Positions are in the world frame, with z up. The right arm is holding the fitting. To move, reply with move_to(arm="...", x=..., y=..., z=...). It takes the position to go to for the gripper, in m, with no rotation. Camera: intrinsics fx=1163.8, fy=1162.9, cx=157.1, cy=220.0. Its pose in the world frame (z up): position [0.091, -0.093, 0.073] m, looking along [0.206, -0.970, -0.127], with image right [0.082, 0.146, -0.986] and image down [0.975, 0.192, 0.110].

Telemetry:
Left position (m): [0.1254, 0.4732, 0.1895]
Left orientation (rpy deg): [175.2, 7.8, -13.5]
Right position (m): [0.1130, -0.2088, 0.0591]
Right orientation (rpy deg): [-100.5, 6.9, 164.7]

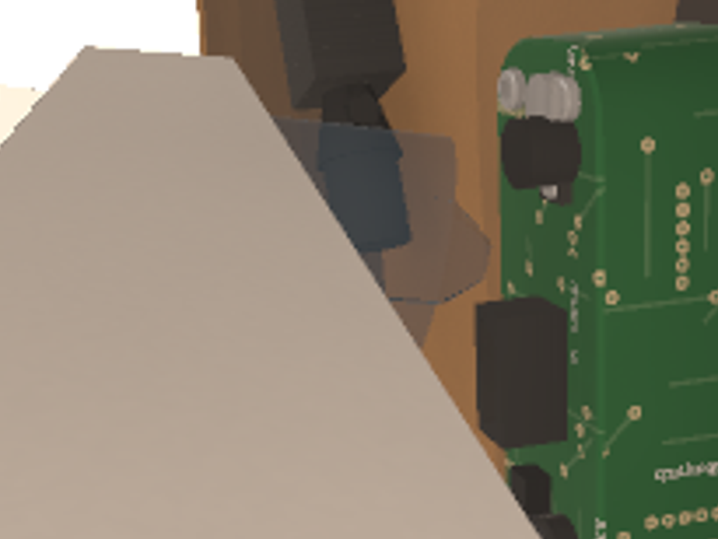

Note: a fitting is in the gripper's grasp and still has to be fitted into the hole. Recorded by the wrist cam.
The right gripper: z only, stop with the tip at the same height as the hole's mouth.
move_to(arm="right", x=0.1130, y=-0.2088, z=0.0585)

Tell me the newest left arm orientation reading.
[175.2, 7.8, -13.5]
